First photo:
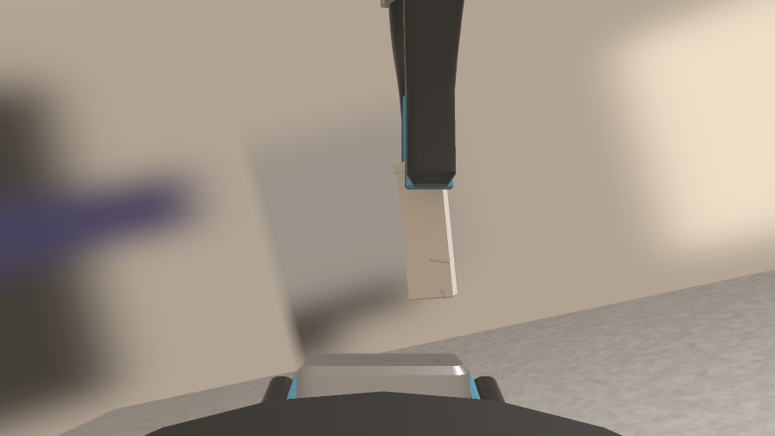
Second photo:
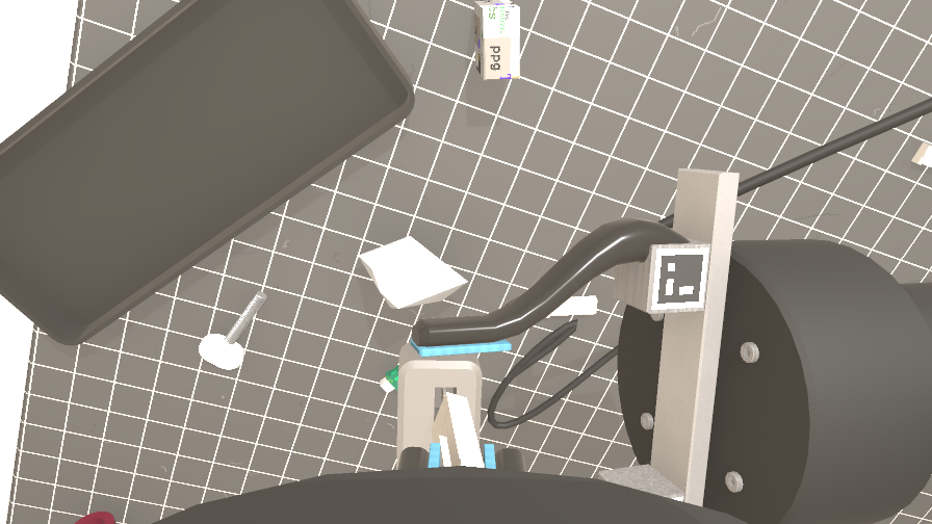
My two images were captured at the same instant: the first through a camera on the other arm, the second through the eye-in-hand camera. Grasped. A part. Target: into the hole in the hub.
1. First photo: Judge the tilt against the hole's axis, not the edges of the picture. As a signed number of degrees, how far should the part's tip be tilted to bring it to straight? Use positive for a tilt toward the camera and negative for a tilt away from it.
+3°
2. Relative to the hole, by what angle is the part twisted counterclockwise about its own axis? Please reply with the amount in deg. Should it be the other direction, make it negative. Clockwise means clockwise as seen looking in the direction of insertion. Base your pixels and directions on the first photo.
-18
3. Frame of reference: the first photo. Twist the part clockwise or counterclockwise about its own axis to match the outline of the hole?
Counterclockwise
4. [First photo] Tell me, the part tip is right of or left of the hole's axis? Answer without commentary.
Right
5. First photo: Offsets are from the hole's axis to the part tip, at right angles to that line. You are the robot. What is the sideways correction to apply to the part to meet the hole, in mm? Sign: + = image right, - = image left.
-3.8 mm
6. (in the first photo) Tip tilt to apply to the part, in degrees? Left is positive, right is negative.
+5°
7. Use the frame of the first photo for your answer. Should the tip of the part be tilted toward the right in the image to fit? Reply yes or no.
no
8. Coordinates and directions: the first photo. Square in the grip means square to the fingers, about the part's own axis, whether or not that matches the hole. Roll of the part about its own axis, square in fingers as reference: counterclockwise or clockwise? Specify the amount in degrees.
20° clockwise
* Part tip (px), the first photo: [433, 297]
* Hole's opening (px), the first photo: [414, 360]
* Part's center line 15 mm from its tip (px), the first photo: [426, 223]
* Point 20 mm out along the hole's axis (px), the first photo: [414, 260]
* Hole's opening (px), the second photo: [445, 406]
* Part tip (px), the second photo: [448, 413]
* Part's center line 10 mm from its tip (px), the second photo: [453, 438]
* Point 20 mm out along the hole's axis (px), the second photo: [450, 446]
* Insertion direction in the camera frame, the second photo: [-0.07, -0.19, 0.98]
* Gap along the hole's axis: 12.4 mm
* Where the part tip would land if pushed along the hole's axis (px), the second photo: [445, 390]
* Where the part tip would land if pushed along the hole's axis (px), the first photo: [433, 360]
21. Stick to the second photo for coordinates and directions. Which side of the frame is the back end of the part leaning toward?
Right
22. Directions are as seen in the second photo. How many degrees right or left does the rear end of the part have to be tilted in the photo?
2° left.
